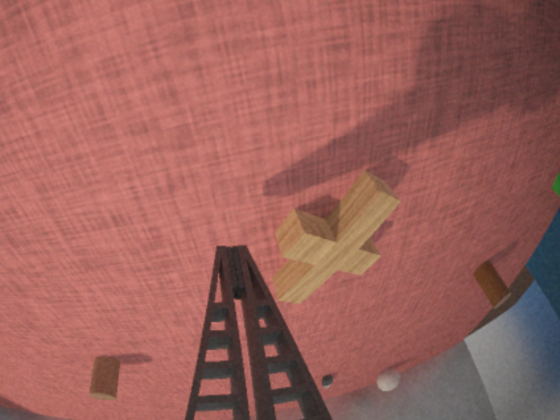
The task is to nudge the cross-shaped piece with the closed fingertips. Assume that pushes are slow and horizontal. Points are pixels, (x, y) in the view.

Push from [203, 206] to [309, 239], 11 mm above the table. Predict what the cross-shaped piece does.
It slides along with almost no turn.
